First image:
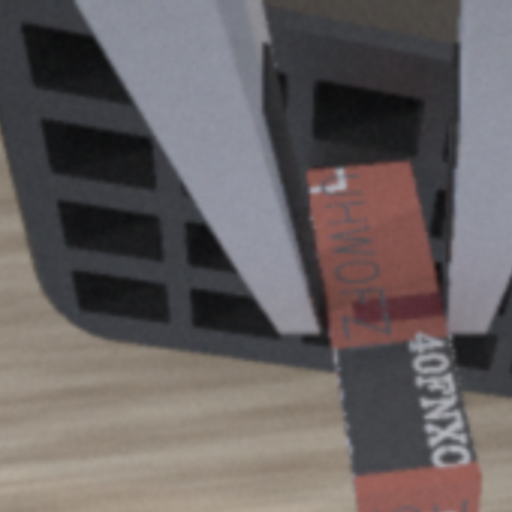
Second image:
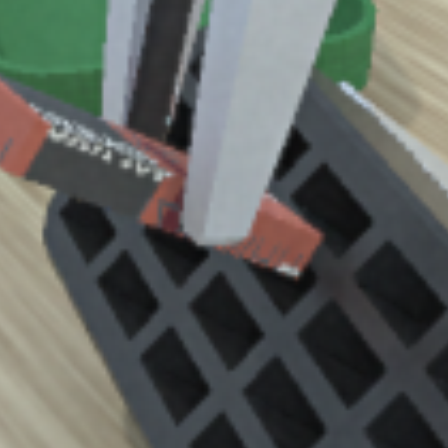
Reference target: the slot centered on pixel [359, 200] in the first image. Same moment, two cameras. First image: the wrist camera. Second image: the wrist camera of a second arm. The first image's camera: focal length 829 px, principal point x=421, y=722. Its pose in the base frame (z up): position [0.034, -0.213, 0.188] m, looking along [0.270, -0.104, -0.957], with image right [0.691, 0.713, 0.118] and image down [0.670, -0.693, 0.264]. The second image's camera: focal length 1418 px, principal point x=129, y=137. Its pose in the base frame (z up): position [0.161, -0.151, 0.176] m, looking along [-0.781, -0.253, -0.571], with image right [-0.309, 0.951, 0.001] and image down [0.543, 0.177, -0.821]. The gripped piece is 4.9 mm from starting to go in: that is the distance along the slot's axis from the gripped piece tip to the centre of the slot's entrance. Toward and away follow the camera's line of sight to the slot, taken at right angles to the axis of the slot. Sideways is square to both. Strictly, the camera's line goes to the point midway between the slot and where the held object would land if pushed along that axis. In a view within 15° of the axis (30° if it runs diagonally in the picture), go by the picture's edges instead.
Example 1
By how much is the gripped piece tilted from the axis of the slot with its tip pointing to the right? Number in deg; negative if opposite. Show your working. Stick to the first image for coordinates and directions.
Tip at x=359, y=190
50 mm back along its center line: x=412, y=466
If it were straight, that would be at x=343, y=433
The difference has a component of 72.8 px to the right
At about 8.64 px/mm, that's 72.8 / 8.64 = 8.4 mm
Its back end leans asin(8.4 / 50) = 10° that way, so its tip points to the left
Answer: -10
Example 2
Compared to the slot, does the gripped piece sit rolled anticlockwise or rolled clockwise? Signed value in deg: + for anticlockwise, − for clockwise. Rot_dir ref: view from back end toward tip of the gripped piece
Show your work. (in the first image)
Across its tip, its midline runs from x=309, y=195 to x=410, y=185
Matched to the slot, that would run from x=309, y=186 to x=409, y=193
So it's rolled about 10° anticlockwise
Answer: 10
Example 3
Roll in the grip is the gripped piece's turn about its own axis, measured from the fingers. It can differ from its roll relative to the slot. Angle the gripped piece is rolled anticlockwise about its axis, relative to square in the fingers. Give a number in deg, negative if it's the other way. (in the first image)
-1
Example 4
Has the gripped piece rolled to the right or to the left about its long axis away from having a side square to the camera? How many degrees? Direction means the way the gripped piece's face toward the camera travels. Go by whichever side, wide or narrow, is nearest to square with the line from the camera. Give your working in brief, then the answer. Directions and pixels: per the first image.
Across its tip, its midline runs from x=309, y=195 to x=410, y=185
Square to the camera, that would run from x=310, y=201 to x=409, y=179
So it's rolled about 7° to the right
Answer: Right, 7 deg
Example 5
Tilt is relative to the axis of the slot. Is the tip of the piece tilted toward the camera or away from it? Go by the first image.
toward
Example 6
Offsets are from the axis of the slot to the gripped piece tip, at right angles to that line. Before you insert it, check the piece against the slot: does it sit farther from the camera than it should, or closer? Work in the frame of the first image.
Closer
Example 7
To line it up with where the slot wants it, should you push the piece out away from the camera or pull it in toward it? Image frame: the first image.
Push out
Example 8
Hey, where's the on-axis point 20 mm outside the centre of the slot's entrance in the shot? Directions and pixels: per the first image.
x=354, y=281
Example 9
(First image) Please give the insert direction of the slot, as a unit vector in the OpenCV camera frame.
[0.00, -0.87, 0.50]
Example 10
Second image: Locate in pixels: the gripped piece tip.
x=275, y=229
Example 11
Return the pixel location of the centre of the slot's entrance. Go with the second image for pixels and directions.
x=277, y=265
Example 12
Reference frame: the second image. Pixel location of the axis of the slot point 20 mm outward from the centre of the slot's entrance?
x=187, y=207
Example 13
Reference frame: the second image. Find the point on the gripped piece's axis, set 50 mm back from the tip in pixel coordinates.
x=23, y=130
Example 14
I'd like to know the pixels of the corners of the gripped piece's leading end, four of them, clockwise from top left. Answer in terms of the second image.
x=255, y=183, x=323, y=236, x=296, y=278, x=230, y=224
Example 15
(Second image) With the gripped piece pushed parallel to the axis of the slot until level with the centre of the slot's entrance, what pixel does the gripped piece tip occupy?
x=296, y=243
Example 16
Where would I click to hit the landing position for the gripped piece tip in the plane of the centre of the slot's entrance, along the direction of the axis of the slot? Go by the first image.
x=361, y=171
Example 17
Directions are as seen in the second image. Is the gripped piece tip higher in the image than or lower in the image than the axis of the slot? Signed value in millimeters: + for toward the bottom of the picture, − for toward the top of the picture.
-4.0
